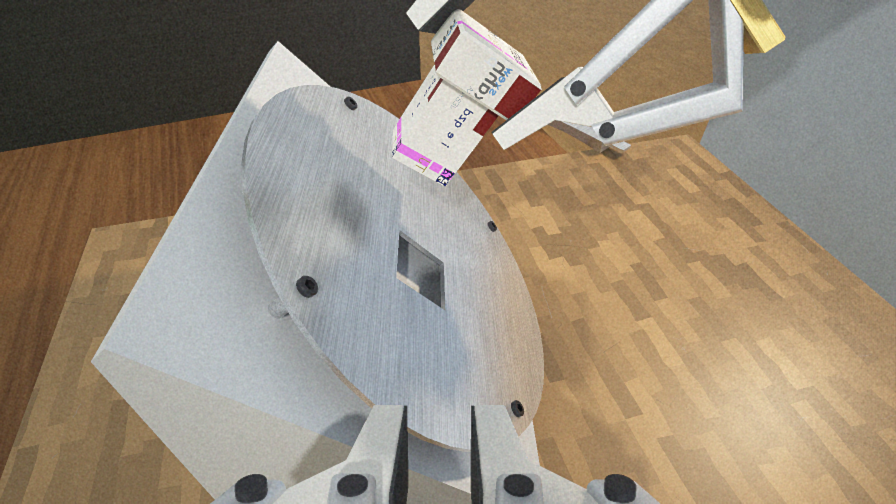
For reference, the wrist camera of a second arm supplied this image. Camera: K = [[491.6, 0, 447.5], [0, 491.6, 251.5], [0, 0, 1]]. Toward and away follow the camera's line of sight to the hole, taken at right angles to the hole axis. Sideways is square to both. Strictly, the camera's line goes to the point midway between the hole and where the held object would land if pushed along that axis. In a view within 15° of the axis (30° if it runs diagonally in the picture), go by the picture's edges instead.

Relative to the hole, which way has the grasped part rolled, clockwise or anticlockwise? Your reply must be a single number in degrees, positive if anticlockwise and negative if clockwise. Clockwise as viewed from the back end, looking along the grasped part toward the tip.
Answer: -2
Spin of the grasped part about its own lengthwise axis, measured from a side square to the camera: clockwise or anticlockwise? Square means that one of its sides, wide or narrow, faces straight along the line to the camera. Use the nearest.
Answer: anticlockwise
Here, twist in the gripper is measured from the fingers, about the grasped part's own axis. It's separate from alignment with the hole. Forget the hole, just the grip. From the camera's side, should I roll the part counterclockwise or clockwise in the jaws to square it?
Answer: clockwise
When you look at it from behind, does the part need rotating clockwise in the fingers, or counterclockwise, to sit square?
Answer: clockwise
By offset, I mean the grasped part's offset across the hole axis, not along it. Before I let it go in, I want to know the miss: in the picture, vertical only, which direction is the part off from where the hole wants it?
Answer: Up
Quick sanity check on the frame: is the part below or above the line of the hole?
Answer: Above
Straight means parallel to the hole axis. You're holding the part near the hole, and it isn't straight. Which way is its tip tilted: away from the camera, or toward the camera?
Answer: away
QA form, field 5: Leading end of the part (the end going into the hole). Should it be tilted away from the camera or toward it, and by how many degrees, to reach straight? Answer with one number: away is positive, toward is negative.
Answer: -2°
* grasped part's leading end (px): (418, 157)
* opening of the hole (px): (422, 269)
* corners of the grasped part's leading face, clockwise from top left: (392, 129), (441, 157), (445, 186), (392, 157)
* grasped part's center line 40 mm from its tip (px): (482, 64)
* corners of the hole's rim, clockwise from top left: (399, 229), (443, 262), (445, 310), (396, 277)
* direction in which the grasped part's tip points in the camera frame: [-0.56, 0.67, 0.49]
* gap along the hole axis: 19.2 mm
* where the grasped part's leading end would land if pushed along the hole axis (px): (383, 186)
